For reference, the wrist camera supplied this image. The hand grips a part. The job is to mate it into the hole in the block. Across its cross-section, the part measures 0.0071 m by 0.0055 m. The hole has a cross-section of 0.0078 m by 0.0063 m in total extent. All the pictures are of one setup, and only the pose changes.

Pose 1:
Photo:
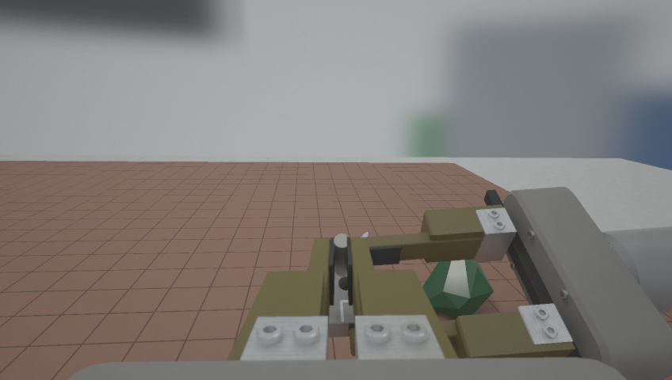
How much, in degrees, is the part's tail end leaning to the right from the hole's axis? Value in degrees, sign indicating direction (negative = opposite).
0
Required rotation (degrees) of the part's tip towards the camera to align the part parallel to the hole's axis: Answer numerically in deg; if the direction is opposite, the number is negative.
4
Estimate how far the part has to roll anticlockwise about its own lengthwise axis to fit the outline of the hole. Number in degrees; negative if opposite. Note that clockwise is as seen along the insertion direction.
3
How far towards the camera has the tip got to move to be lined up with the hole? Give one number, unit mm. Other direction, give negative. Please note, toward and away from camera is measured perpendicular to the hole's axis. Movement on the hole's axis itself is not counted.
1.5
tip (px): x=342, y=269
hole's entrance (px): x=345, y=283
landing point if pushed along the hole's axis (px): x=342, y=280

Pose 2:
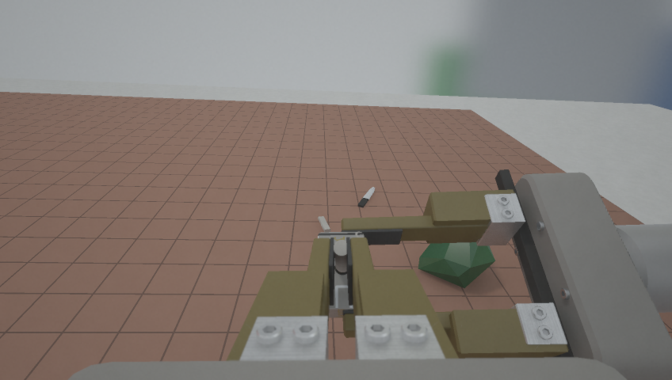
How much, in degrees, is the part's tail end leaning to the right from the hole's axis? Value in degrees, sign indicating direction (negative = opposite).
-1
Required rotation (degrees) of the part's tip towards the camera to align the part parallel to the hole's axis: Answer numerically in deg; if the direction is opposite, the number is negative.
6
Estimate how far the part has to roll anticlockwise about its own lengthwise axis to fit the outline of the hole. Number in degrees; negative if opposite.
0
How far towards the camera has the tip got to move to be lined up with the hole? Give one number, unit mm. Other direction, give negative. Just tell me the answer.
0.2
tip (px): x=342, y=265
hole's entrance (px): x=342, y=267
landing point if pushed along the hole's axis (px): x=342, y=267

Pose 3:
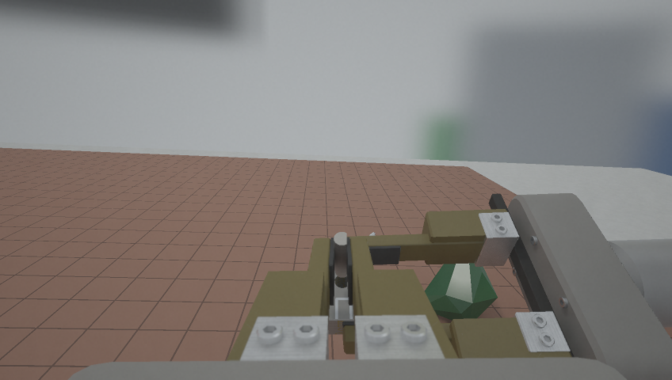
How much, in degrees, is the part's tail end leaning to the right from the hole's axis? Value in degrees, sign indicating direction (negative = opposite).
0
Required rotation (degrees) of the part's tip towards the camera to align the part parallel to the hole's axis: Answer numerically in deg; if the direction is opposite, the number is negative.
0
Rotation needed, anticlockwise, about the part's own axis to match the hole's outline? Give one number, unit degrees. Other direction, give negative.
0
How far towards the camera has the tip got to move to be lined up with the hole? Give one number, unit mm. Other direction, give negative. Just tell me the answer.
0.0
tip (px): x=342, y=271
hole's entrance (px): x=342, y=281
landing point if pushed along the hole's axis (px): x=342, y=281

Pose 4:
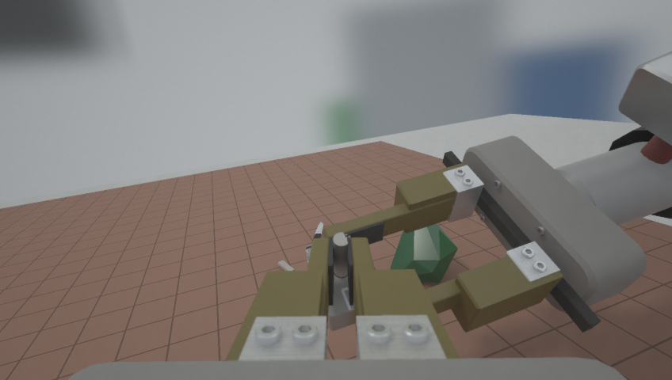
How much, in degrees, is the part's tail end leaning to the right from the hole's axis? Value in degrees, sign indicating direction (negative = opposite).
0
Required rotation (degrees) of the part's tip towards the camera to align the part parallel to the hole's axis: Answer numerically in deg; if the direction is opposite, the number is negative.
0
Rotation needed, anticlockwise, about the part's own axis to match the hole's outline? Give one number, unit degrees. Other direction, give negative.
0
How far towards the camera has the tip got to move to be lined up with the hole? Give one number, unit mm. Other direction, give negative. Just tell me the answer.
0.0
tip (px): x=341, y=270
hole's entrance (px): x=341, y=270
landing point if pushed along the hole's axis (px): x=341, y=270

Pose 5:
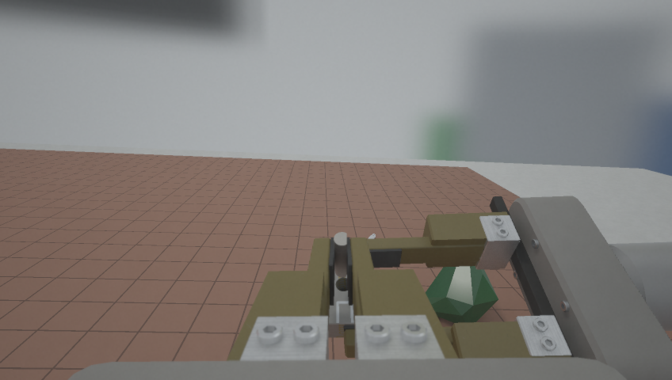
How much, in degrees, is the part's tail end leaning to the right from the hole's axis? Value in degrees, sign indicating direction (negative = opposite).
0
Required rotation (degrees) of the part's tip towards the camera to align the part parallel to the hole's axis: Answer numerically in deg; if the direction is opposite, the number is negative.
0
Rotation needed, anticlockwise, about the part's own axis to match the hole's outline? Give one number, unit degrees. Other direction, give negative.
0
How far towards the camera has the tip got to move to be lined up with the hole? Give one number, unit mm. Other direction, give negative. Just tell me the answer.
1.3
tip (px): x=342, y=271
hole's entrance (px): x=343, y=284
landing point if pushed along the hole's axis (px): x=342, y=282

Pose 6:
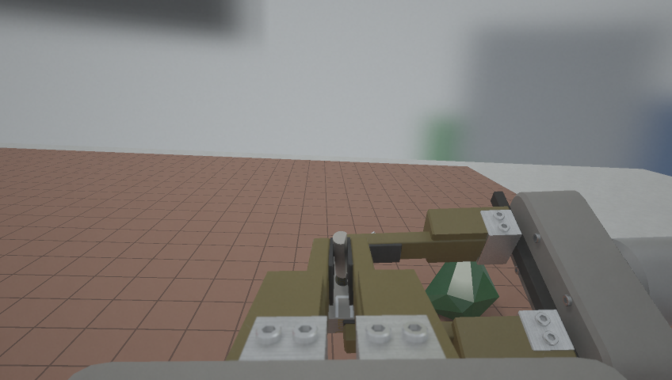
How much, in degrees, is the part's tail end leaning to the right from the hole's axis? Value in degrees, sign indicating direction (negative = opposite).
-2
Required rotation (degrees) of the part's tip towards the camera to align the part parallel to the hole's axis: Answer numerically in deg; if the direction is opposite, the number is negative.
-2
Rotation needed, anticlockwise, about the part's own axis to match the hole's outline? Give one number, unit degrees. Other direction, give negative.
13
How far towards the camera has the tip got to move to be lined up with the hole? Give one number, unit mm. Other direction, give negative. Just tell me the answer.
0.1
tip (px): x=342, y=271
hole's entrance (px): x=342, y=279
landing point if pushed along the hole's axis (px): x=342, y=278
